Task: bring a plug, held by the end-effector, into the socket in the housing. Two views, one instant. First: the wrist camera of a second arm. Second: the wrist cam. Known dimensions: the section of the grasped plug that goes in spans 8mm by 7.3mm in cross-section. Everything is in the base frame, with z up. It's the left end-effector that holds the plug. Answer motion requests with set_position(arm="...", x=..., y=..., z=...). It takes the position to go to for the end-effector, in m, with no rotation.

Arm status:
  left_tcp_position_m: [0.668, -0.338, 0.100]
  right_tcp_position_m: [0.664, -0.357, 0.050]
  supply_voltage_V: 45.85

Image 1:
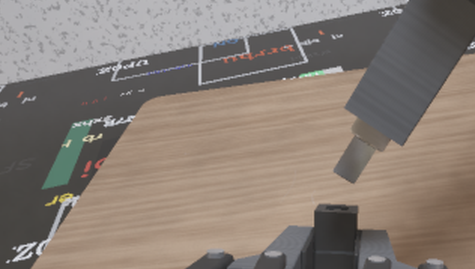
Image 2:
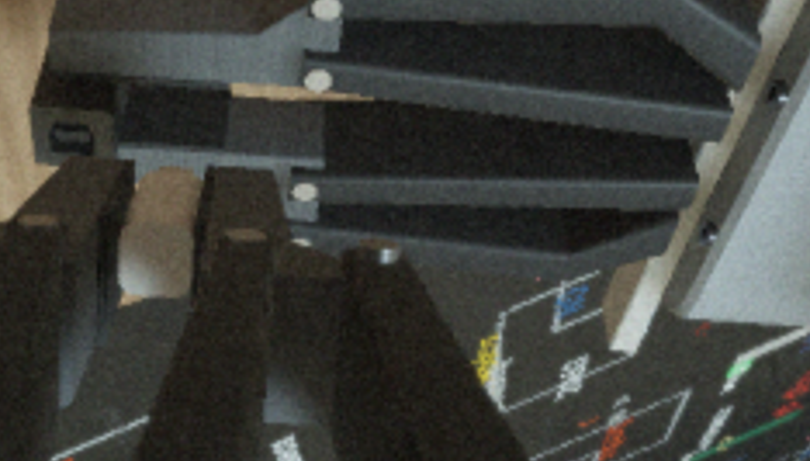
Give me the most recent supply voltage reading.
45.85 V

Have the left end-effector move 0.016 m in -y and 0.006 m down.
set_position(arm="left", x=0.668, y=-0.354, z=0.094)
